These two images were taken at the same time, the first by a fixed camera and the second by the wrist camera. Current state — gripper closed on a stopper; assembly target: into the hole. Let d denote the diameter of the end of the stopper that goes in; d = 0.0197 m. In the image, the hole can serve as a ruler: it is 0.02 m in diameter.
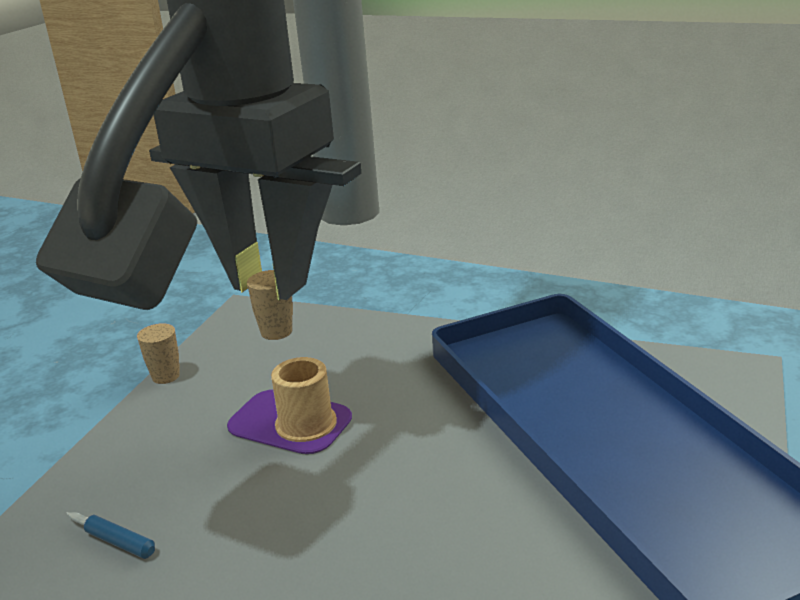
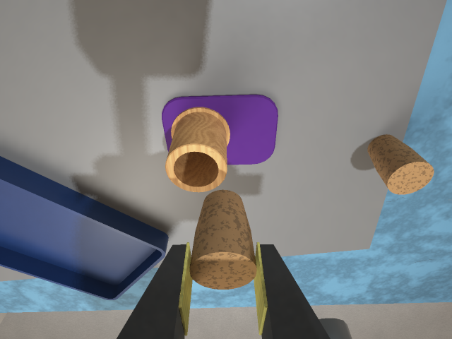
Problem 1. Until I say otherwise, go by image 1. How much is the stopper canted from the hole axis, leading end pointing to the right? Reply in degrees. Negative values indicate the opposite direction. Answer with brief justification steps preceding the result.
Leading end at [276, 332]
20 mm back along its center line: [271, 296]
If it were straight, that would be at [271, 296]
The difference has a component of 0.0 px to the right
At about 2.09 px/mm, that's 0.0 / 2.09 = 0.0 mm
Its back end leans asin(0.0 / 20) = 0° that way
So: 0
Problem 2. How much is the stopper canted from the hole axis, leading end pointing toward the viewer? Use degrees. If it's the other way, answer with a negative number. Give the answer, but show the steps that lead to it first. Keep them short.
If it were straight, the stopper would be seen about 61° from end-on
It's seen about 61° from end-on
Its back end leans 61 - 61 = 0°
So: 0
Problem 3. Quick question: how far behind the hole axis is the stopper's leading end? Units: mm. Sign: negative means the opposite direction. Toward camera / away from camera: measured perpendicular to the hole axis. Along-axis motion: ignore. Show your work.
Image 1: leading end at [276, 332], hole at [298, 371]
Image 2: leading end at [223, 204], hole at [196, 170]
Let g be the gap along the axis, d the offset away from image 1's camera, and s the offset to the right in image 1
s ≈ -7.9 mm
In image 1 it looks 20.9 mm out along the axis: 0.85 g + 0.53 d + 0.01 s = 20.9
In image 2 it looks 12.2 mm across the axis (right is positive): 0.74 d - 0.67 s = 12.2
Solving: g = 18.9 mm, d = 9.3 mm
So: 9.3
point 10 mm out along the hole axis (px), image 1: [296, 354]
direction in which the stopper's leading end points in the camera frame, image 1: [0.07, 0.88, 0.47]
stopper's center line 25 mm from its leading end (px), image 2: [223, 260]
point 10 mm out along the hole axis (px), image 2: [194, 185]
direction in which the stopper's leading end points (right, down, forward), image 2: [-0.01, -0.61, 0.79]
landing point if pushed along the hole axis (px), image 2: [223, 174]
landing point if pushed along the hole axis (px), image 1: [281, 364]
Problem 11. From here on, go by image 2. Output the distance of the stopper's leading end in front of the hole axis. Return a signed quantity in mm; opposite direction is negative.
-1.5
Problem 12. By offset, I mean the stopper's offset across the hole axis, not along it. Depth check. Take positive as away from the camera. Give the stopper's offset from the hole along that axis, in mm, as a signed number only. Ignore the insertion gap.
+1.5
